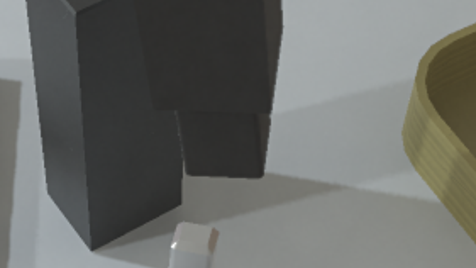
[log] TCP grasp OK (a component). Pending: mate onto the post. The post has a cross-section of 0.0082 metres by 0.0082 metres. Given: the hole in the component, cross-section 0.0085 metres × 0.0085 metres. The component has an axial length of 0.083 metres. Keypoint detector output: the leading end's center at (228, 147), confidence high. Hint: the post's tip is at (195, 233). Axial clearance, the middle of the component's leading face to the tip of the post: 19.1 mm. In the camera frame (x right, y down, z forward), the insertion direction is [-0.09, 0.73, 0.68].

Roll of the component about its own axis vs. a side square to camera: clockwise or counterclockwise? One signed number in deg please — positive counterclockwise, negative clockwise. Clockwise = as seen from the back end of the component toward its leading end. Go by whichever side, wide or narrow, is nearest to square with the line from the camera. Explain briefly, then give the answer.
Across its leading end, its midline runs from (189, 146) to (267, 149)
Square to the camera, that would run from (189, 152) to (267, 143)
So it's rolled about 12° clockwise
=> -12
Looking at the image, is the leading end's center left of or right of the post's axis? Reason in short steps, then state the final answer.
Leading end at (228, 147), post at (195, 233)
Gap along the axis ≈ 19.1 mm
Pushed straight on, it lands at (218, 228)
Its miss has a component of 22.0 px right
Scale that way ≈ 5.23 px/mm
Offset = 22.0 / 5.23 = 4.2 mm
=> Right
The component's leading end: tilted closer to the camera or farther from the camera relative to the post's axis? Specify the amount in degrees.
Farther, 14 degrees
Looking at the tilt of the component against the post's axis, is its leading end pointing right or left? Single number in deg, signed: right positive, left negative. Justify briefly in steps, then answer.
Leading end at (228, 147)
30 mm back along its center line: (214, 28)
If it were straight, that would be at (246, 2)
The difference has a component of 28.3 px left
At about 6.07 px/mm, that's 28.3 / 6.07 = 4.7 mm
Its back end leans asin(4.7 / 30) = 9° that way, so its leading end points right
=> +9
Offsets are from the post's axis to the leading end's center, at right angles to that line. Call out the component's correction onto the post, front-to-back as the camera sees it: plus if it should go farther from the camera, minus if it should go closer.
-2.3 mm
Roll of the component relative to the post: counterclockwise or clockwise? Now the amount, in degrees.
Counterclockwise, 3 degrees
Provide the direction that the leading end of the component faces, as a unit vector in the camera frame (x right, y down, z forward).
[0.09, 0.55, 0.83]
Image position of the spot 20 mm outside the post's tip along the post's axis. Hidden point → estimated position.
(205, 148)
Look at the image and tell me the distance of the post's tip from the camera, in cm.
25.3 cm
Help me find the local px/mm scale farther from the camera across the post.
3.4
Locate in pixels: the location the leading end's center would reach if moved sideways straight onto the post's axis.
(204, 152)
